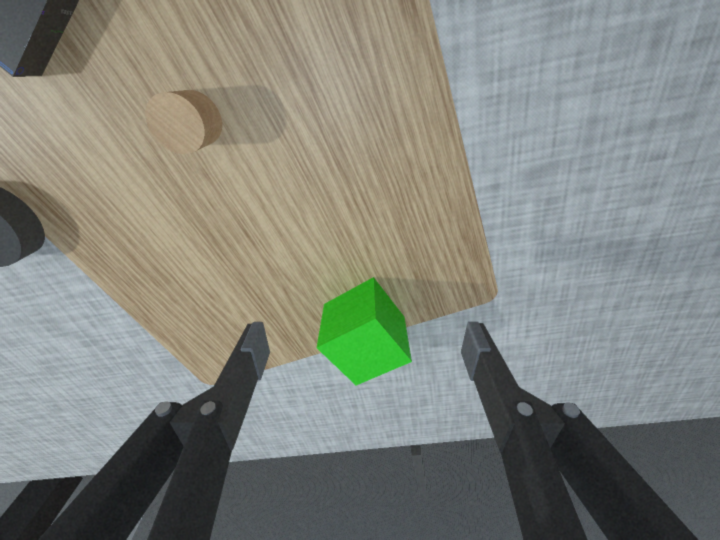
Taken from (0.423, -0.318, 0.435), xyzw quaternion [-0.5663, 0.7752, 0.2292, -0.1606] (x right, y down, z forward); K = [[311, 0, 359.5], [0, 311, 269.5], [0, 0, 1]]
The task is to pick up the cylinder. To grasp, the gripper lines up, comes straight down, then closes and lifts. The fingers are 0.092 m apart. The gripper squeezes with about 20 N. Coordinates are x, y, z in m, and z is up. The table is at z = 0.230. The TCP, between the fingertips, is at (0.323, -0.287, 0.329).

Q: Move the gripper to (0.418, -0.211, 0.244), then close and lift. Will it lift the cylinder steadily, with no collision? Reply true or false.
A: true
